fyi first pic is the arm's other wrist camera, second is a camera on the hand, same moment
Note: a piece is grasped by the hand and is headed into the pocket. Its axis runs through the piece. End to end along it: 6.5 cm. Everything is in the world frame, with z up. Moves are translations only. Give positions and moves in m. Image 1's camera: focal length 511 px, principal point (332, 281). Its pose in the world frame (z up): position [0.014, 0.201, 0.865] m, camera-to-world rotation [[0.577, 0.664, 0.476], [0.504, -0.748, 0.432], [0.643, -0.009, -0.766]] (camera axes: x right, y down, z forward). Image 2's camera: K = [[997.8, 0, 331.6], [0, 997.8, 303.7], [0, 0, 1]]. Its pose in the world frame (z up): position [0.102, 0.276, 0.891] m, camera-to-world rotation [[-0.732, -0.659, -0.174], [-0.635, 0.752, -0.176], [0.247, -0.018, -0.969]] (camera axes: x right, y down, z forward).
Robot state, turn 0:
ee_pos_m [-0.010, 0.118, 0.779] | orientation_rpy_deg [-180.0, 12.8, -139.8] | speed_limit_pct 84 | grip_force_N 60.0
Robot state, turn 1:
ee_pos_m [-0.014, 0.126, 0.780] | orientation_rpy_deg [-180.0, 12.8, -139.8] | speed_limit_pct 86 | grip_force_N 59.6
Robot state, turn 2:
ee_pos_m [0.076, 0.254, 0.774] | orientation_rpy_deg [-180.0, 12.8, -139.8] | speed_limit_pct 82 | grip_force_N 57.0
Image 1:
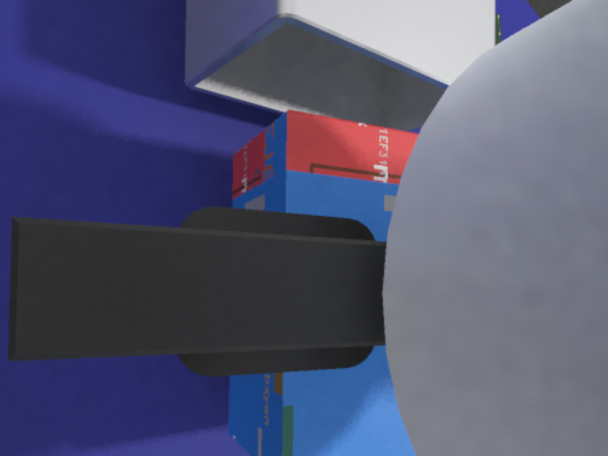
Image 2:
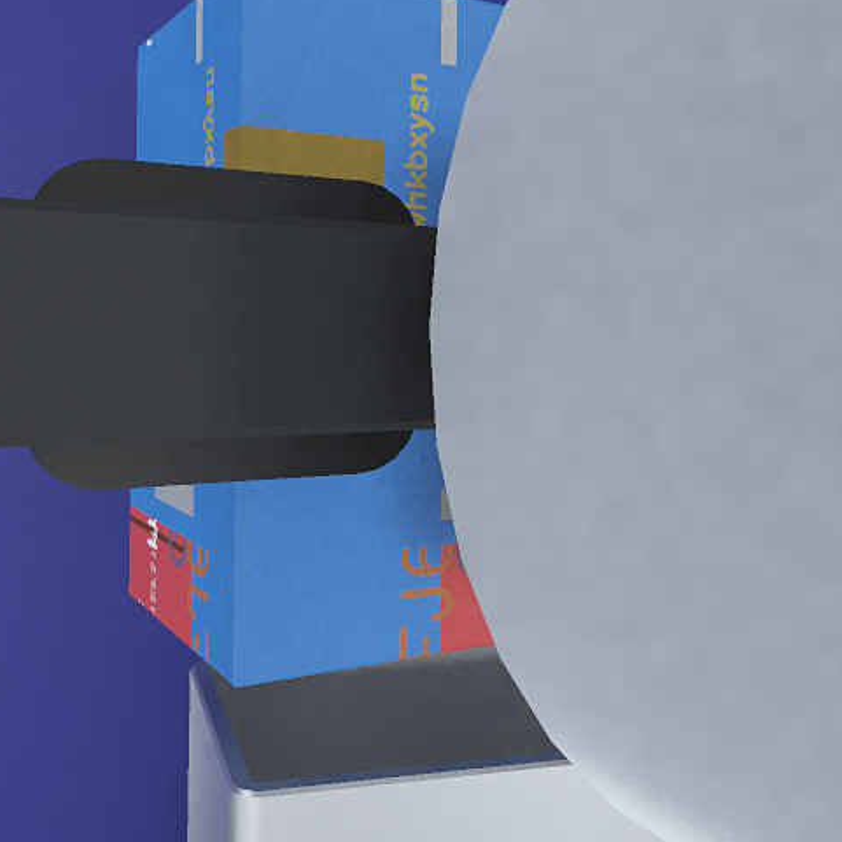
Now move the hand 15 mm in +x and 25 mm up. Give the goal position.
[0.091, 0.254, 0.799]

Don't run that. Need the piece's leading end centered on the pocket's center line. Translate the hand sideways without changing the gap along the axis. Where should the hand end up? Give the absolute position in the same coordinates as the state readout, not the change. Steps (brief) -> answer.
Now at [0.076, 0.254, 0.774]
Move by [-0.006, -0.005, 0.000]
x: 0.076 - 0.006 = 0.070
y: 0.254 - 0.005 = 0.249
z: 0.774 + 0.000 = 0.774
=> [0.070, 0.249, 0.774]

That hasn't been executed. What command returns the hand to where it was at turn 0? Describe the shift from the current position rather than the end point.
[-0.086, -0.136, 0.005]
